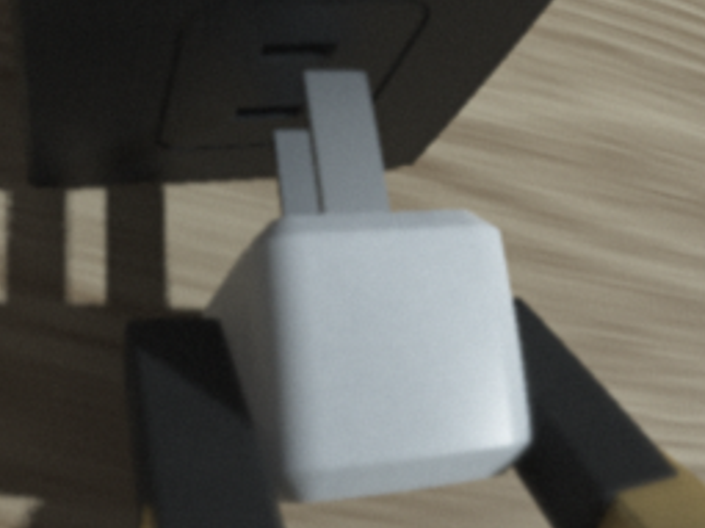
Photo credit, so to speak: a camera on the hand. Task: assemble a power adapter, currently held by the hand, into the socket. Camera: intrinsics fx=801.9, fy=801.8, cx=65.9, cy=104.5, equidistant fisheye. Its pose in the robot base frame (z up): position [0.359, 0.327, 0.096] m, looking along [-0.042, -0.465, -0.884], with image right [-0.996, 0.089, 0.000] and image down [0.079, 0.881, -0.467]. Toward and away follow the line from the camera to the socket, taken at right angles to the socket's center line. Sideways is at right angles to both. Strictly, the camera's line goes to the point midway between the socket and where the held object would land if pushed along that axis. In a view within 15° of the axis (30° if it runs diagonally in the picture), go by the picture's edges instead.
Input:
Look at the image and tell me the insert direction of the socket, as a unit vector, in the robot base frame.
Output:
[-0.04, -1.00, 0.00]

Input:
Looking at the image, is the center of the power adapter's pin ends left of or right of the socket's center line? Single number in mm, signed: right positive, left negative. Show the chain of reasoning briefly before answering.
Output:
Tip at (315, 103), socket at (282, 84)
Gap along the axis ≈ 1.4 mm
Pushed straight in, it lands at (312, 92)
Its miss has a component of 28.4 px right
Scale that way ≈ 9.56 px/mm
Offset = 28.4 / 9.56 = 3.0 mm
=> 3.0

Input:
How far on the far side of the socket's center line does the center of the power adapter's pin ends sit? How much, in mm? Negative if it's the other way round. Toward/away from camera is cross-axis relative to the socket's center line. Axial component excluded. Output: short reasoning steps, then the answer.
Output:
Tip at (315, 103), socket at (282, 84)
Gap along the axis ≈ 1.4 mm
Pushed straight in, it lands at (312, 92)
Its miss has a component of 13.7 px farther from the camera
Scale that way ≈ 4.37 px/mm
Offset = 13.7 / 4.37 = 3.1 mm
=> 3.1

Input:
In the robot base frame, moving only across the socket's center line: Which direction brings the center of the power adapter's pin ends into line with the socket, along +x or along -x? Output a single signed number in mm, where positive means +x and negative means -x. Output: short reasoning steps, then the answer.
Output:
Move right ≈ -3.0 mm, along [-0.94, 0.04, 0.35]
Move farther from the camera ≈ -3.1 mm, along [-0.34, 0.01, -0.94]
x: -3.0 × -0.94 + -3.1 × -0.34 = 3.9 mm
=> 3.9

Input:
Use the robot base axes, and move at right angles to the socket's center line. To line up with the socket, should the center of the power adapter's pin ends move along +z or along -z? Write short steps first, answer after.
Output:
Move right ≈ -3.0 mm, along [-0.94, 0.04, 0.35]
Move farther from the camera ≈ -3.1 mm, along [-0.34, 0.01, -0.94]
z: -3.0 × 0.35 + -3.1 × -0.94 = 1.9 mm
=> +z

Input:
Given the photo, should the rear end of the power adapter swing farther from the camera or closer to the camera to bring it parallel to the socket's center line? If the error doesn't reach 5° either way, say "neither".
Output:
neither

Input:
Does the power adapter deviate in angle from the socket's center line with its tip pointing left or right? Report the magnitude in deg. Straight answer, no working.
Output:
Right, 3°

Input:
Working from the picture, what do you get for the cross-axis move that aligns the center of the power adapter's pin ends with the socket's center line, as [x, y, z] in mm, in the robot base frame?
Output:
[3.9, -0.1, 1.9]

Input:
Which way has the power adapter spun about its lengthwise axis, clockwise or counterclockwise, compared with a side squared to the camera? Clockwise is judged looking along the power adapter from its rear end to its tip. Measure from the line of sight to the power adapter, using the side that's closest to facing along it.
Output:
Clockwise

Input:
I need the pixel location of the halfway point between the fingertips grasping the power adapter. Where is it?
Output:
(335, 340)

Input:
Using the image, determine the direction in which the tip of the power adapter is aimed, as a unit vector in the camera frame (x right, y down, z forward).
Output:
[0.00, -0.88, 0.47]

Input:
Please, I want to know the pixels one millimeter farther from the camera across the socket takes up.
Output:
4.5

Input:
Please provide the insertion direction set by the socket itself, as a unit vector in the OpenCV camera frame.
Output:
[-0.05, -0.88, 0.47]

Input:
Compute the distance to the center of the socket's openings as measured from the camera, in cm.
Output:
8.3 cm

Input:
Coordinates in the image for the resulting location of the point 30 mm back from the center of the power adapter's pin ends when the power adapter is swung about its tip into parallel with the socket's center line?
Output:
(365, 393)
